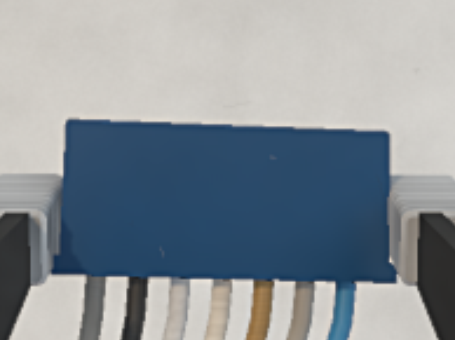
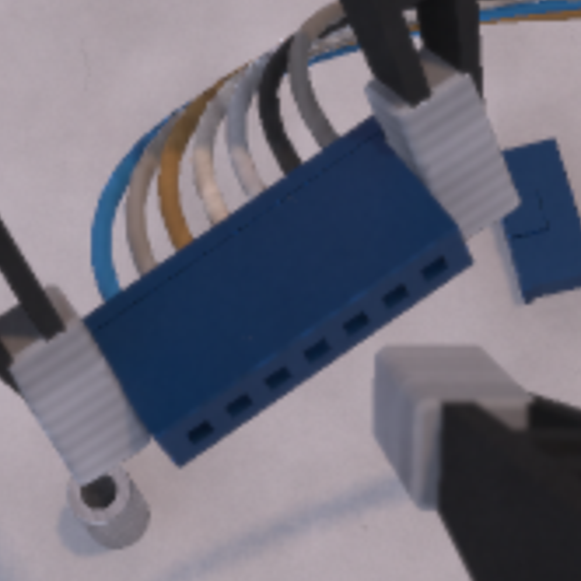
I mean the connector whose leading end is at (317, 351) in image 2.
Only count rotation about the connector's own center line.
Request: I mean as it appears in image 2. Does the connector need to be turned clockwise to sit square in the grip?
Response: Yes

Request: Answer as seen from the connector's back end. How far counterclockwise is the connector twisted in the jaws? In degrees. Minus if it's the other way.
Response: -6

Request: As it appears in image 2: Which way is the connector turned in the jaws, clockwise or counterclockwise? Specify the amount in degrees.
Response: Counterclockwise, 6 deg

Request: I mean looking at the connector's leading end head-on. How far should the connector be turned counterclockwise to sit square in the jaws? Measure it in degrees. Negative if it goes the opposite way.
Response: -6

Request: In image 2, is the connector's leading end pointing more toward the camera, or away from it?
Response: Toward
